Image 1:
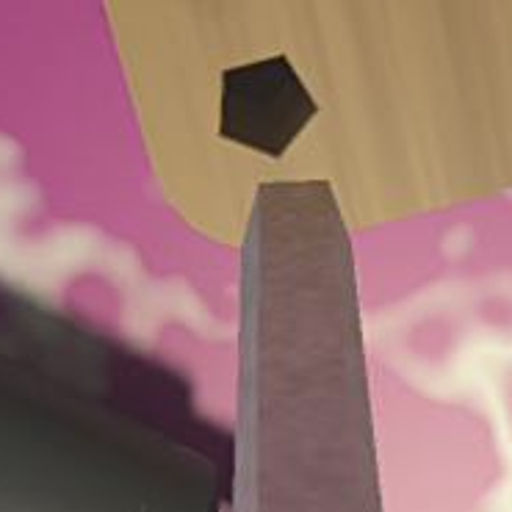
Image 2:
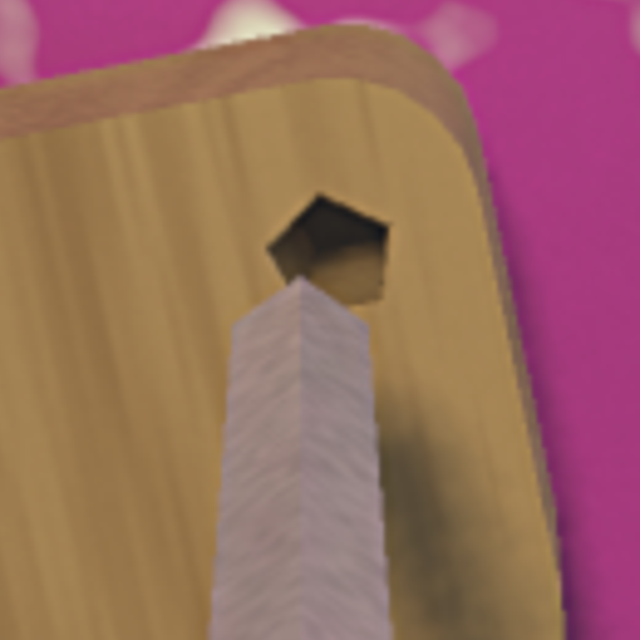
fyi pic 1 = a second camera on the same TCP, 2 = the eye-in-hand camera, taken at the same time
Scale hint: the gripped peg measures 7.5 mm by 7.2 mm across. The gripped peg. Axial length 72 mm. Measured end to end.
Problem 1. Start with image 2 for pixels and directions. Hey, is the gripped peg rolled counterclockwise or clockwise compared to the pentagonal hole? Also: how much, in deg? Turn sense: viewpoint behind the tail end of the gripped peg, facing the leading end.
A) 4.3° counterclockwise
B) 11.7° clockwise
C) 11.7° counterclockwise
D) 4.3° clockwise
B
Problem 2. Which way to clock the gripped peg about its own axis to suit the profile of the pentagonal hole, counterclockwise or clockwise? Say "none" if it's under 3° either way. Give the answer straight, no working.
Counterclockwise
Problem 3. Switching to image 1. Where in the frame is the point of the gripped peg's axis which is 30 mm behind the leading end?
(303,413)
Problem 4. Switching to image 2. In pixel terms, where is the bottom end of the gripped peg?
(300,345)
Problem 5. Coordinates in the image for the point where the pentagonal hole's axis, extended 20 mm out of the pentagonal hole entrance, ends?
(317,352)
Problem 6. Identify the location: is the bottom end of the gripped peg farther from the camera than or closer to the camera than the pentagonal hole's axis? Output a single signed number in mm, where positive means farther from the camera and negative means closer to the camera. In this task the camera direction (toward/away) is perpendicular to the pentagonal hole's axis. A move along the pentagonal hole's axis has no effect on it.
-1.7
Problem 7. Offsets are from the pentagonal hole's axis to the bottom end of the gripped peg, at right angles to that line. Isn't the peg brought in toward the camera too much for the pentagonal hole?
Yes
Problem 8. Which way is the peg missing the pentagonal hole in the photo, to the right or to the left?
It's missing it to the left.
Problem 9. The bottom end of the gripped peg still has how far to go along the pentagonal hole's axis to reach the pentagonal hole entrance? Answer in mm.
24.8 mm
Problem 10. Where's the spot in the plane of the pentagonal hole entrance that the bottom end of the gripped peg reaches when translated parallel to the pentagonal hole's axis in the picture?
(320,230)
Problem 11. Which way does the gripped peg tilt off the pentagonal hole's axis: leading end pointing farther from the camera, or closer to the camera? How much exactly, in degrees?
Farther, 1.5°
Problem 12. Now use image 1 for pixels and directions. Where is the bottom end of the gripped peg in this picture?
(295,227)
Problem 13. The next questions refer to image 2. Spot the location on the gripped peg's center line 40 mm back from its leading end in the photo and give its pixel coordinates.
(300,598)
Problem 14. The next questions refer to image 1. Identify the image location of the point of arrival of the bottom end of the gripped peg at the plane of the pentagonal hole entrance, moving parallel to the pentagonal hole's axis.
(275,128)
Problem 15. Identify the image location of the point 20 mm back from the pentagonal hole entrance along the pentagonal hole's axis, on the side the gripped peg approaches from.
(279,180)
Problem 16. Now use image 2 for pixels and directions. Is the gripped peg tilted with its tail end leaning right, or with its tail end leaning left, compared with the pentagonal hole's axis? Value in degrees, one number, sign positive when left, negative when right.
-2.8
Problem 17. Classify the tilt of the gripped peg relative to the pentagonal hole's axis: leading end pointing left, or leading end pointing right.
Left
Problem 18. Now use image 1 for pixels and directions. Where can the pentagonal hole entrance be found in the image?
(264,105)
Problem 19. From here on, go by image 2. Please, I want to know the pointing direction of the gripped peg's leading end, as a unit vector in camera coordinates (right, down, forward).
[0.00, -0.15, 0.99]
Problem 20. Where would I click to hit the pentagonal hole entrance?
(331,258)
